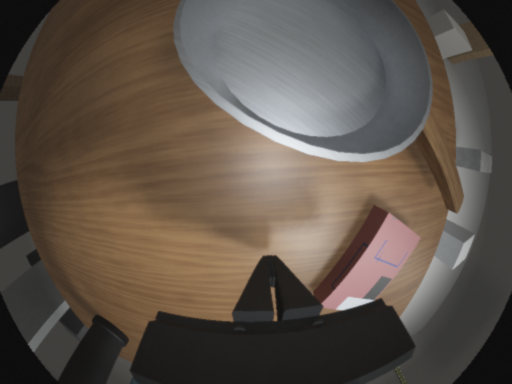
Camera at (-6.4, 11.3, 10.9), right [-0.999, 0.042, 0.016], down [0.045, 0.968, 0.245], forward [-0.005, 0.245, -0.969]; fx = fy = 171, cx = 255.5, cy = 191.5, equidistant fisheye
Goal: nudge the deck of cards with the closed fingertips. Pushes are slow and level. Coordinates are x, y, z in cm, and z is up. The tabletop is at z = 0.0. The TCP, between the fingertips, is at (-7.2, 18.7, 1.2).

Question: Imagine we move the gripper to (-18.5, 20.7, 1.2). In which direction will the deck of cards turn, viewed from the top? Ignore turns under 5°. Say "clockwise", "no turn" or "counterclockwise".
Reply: clockwise
